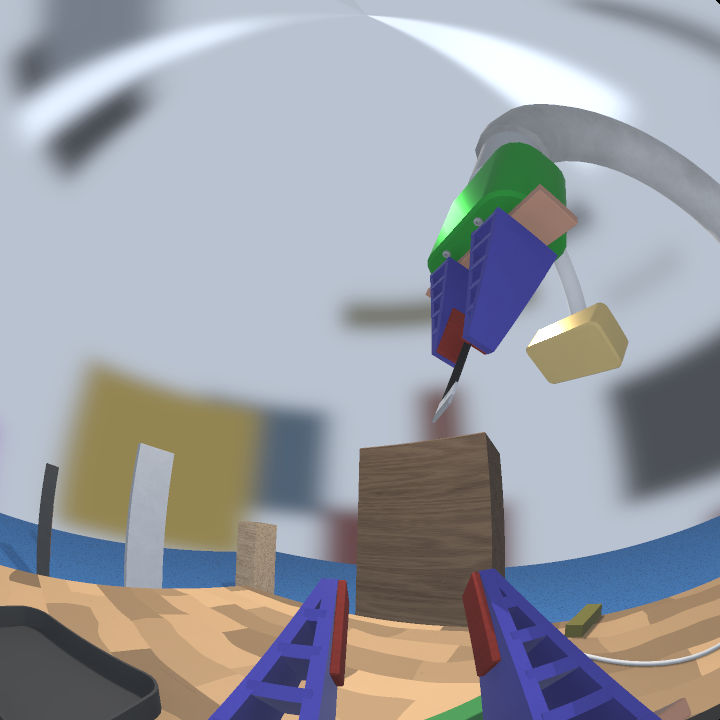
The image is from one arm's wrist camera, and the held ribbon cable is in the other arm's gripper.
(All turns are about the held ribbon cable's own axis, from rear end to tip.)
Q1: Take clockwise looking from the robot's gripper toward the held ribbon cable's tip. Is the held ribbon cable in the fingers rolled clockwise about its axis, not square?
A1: yes
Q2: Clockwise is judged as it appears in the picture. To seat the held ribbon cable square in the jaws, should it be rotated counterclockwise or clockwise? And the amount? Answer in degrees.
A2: clockwise, 18 degrees
